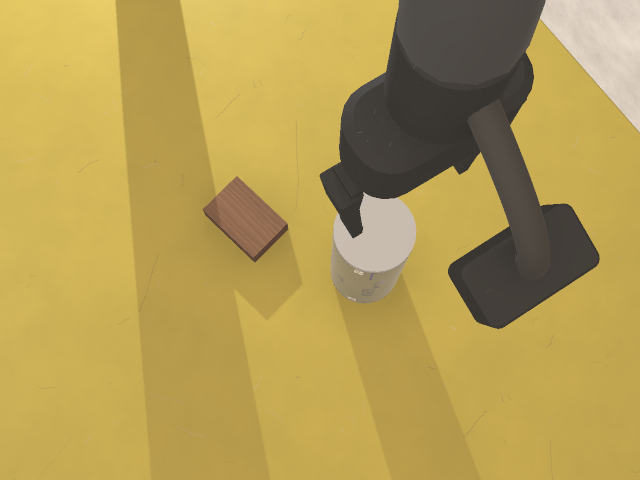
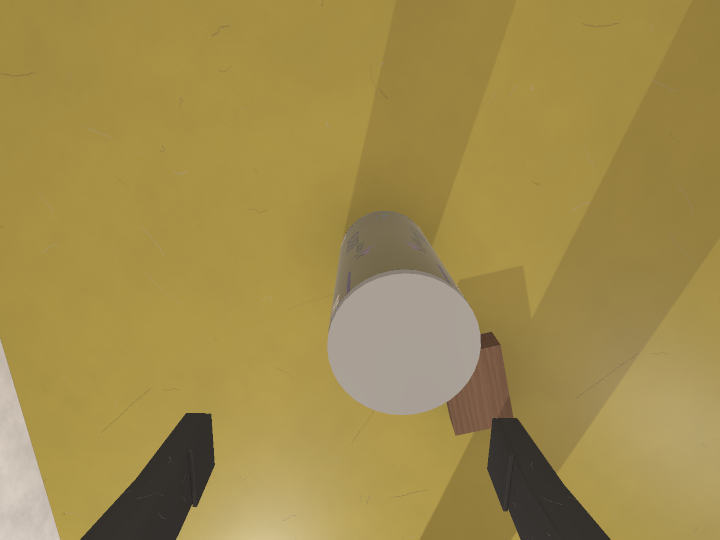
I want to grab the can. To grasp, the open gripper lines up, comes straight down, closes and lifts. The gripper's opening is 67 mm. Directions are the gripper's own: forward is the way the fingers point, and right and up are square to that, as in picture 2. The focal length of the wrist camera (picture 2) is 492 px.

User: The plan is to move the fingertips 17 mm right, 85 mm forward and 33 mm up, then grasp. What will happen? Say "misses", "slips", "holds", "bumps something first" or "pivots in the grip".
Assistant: slips
